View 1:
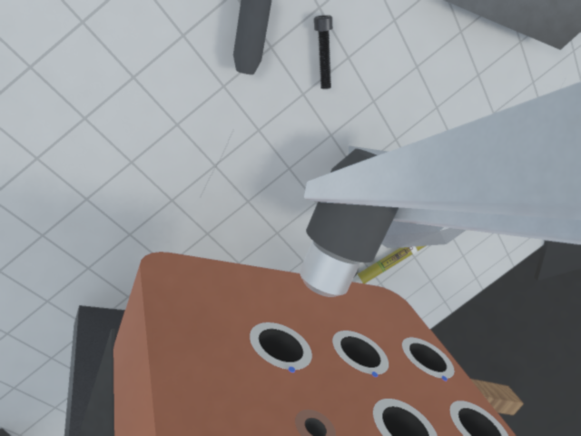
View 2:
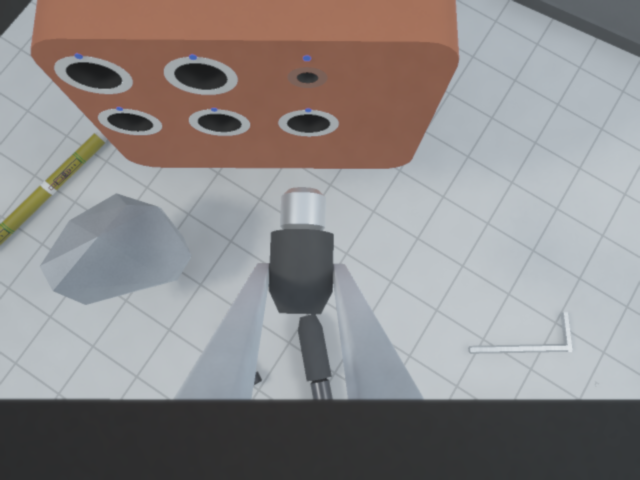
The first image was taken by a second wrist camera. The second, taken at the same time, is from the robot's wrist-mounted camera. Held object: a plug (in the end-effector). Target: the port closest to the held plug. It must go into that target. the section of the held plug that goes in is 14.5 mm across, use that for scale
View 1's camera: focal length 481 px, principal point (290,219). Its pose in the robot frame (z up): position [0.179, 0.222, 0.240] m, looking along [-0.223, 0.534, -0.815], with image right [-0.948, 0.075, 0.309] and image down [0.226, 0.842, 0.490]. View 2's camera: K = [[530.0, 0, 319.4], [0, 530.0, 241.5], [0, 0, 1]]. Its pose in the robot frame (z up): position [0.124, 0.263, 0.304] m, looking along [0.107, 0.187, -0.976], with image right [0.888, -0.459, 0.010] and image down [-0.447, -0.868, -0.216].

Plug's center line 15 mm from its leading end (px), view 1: (341,240)

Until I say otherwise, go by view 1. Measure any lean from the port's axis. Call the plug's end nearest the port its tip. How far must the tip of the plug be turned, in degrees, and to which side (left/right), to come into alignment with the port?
2 degrees, left

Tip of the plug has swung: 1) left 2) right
2
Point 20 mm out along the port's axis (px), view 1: (306,292)
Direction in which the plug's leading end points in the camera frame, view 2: [0.02, -0.99, 0.14]
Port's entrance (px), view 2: (308,123)
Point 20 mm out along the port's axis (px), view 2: (308,180)
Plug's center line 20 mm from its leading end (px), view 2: (301,252)

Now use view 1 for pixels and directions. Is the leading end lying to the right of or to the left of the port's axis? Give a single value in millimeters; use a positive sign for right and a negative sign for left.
3

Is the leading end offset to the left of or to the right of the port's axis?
Right

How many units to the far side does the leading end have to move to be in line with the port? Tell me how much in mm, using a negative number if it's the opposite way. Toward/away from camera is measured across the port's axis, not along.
2
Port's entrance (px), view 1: (281,344)

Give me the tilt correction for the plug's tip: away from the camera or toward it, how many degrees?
Away from the camera, 4°

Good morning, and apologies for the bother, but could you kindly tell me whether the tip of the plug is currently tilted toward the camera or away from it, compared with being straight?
Toward
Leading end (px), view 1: (320,286)
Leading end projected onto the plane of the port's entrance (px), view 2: (304,119)
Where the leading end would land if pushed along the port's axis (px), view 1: (288,352)
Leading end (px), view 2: (303,190)
